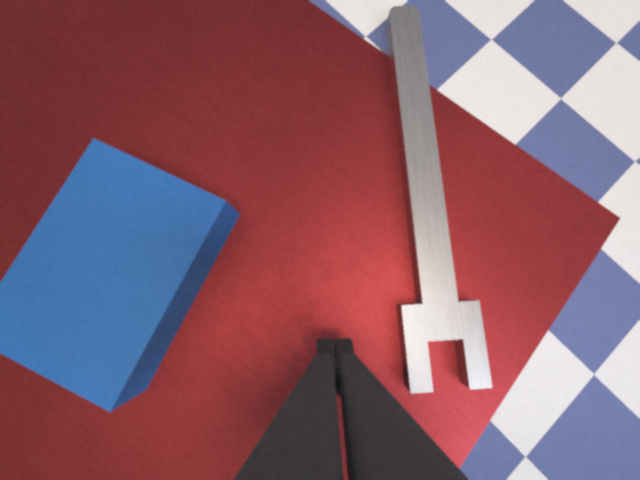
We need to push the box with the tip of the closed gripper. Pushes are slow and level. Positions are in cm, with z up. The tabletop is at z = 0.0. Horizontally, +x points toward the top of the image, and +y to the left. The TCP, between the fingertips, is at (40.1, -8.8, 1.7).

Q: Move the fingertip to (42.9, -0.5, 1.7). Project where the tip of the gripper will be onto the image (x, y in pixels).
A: (135, 277)

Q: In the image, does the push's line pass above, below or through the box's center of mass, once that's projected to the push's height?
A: Through it

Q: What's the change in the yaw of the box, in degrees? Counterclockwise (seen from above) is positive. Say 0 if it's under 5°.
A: 0

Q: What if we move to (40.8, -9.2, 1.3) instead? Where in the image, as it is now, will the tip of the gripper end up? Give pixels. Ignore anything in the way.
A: (343, 327)

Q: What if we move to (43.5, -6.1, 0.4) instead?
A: (275, 266)

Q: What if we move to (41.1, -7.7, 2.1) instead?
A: (306, 324)
